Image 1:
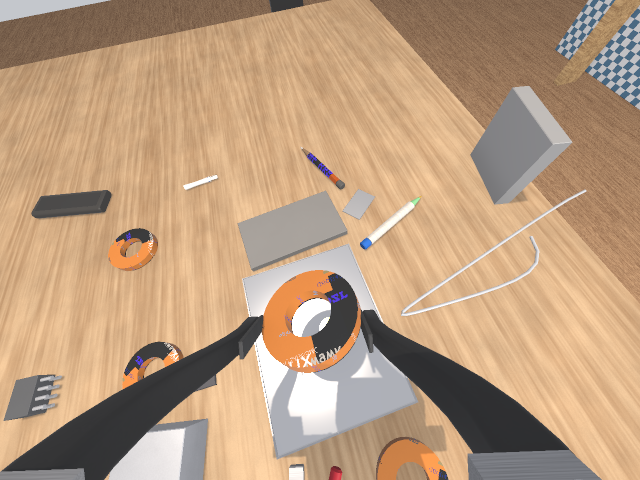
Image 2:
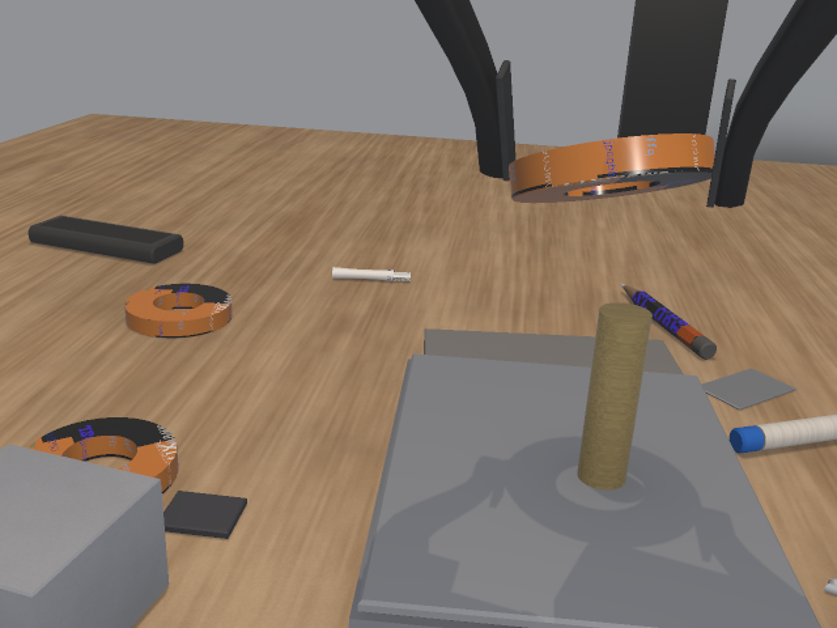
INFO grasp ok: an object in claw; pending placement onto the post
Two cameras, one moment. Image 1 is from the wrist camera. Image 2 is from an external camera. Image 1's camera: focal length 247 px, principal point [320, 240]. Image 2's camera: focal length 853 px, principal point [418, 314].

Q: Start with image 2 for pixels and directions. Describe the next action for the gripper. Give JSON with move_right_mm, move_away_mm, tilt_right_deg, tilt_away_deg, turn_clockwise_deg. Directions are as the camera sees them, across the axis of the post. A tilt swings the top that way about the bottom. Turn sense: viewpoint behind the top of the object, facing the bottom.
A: {"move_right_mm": 8.5, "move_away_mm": -1.2, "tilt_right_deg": 13, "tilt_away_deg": -18, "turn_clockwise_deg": 0}
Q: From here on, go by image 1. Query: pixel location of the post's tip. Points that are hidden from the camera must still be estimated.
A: [330, 328]
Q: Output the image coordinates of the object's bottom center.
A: [313, 319]
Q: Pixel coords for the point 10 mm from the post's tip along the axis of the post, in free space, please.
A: [329, 325]
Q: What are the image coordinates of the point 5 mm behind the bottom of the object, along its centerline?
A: [310, 315]
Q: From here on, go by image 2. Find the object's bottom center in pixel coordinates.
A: [611, 188]
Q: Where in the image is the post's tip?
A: [625, 312]
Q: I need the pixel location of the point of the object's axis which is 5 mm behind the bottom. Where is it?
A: [610, 170]
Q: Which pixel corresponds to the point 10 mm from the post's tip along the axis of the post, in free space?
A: [630, 279]
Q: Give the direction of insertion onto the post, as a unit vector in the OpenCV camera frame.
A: [-0.05, 0.92, 0.38]
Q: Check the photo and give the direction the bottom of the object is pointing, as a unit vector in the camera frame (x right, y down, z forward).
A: [0.10, 0.99, 0.02]
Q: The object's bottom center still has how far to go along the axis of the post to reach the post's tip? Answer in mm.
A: 35.2 mm
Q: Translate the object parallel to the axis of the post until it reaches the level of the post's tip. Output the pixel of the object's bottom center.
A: [596, 306]
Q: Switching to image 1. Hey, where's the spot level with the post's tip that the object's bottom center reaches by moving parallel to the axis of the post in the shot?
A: [317, 328]
